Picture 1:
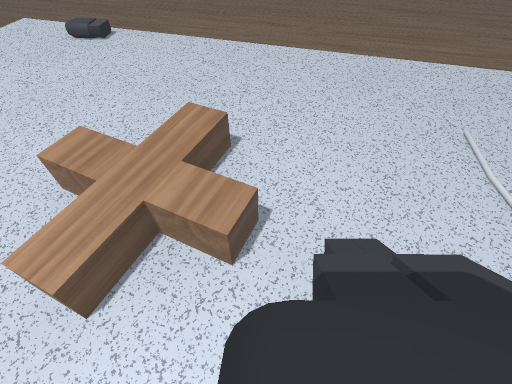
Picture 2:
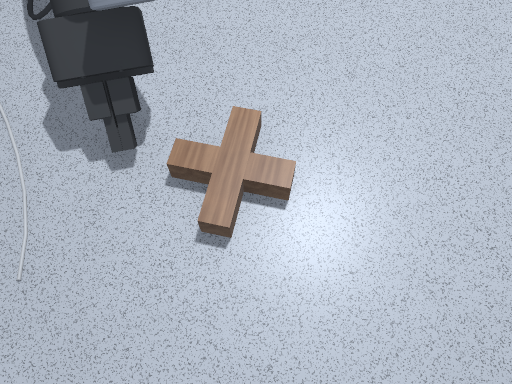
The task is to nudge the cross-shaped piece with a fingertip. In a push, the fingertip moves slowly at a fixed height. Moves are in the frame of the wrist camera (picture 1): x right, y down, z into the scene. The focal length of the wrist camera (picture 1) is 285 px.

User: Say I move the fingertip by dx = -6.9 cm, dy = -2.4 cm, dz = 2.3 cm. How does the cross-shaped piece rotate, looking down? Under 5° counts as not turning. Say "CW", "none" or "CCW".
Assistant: none

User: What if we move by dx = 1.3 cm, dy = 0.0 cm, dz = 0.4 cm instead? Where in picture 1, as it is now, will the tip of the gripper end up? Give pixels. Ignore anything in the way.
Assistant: (375, 261)

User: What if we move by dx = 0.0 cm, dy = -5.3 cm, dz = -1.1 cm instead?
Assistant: (358, 133)

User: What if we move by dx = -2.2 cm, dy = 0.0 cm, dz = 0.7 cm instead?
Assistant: (295, 259)

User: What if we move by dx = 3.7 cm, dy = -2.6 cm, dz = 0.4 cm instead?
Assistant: (430, 202)
